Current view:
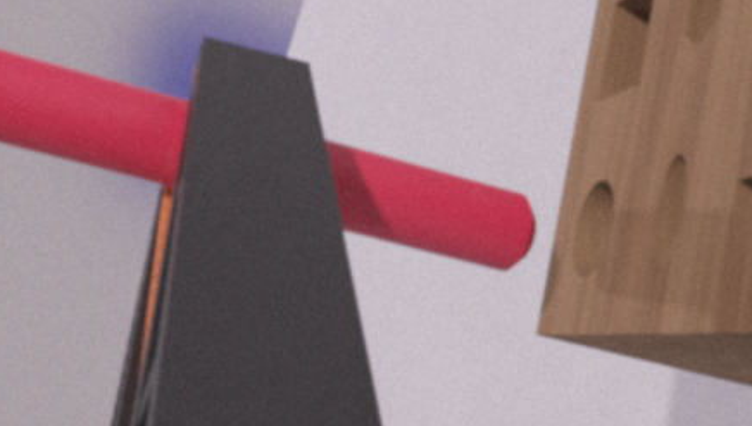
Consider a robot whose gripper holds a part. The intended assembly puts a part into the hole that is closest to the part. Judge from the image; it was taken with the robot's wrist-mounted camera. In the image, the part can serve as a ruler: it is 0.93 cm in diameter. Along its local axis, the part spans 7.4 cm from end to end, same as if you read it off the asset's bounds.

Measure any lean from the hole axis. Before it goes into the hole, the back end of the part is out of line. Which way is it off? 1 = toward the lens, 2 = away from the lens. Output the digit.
1
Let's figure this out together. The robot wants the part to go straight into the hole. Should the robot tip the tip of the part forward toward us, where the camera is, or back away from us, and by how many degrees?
Forward toward us, 10 degrees.
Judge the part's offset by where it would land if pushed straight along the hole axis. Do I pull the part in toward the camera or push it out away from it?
Pull it in toward the camera, 1.9 mm.
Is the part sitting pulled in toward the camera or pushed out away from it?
Pushed out away from the camera, 1.9 mm.
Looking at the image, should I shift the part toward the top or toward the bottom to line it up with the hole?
Shift it toward the top of the image.
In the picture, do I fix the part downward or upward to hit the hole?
Fix it upward in the picture.
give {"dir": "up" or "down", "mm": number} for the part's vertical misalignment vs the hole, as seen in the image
{"dir": "down", "mm": 2.7}
